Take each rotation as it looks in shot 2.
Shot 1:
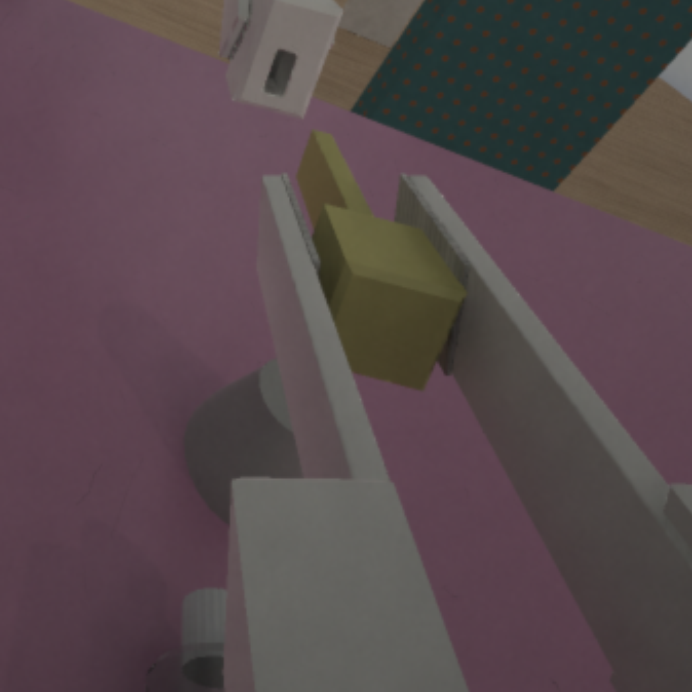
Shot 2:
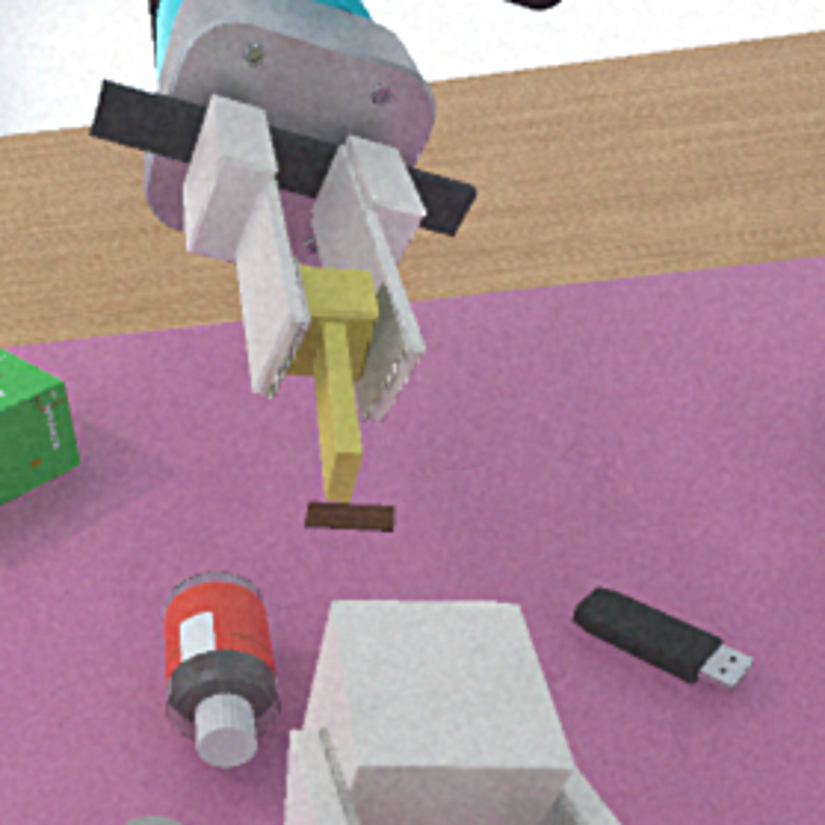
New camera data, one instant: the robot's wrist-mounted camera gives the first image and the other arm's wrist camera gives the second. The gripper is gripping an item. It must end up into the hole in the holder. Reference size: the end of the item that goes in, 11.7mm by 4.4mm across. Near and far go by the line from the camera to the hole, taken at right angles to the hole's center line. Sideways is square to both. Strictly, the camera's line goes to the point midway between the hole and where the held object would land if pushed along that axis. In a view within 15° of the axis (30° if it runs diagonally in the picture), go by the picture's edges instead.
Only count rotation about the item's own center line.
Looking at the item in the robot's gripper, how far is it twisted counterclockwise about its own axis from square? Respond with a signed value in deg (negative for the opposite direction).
+14
